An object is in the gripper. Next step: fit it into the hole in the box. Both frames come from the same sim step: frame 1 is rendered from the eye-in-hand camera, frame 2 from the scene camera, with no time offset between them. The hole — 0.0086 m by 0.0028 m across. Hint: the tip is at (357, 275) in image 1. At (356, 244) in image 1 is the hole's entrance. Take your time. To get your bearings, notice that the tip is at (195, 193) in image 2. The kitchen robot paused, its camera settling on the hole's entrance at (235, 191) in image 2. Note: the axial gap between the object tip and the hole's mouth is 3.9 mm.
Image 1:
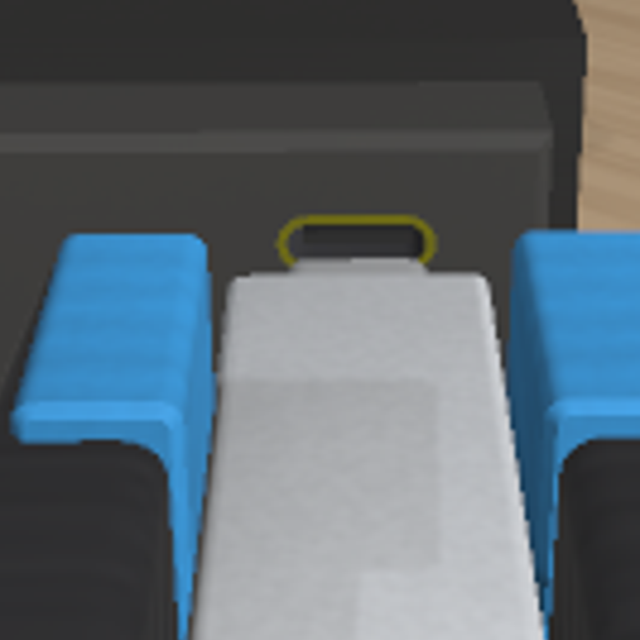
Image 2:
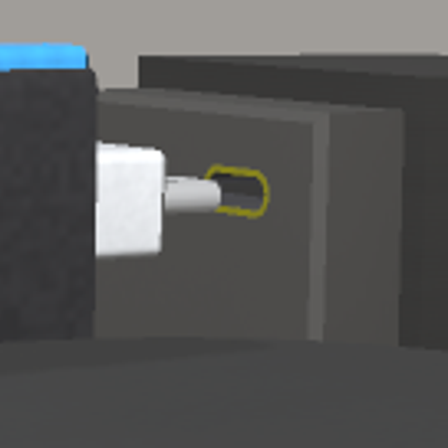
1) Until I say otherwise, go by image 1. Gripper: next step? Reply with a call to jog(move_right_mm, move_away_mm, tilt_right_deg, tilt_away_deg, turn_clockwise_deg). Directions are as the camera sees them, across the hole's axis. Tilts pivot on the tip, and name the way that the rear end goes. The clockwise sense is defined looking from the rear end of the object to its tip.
jog(0.0, 0.0, 0, 1, 0)
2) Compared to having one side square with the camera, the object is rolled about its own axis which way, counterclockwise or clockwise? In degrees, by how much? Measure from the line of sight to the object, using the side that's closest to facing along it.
0.8° clockwise
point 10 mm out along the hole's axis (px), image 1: (358, 328)
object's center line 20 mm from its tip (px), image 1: (360, 472)
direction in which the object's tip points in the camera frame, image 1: [-0.02, -0.43, 0.90]
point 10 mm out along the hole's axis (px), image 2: (131, 197)
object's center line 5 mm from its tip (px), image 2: (142, 195)
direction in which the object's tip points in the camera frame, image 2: [0.73, 0.06, 0.68]
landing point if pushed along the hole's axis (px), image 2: (235, 191)
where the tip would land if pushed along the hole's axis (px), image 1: (356, 243)
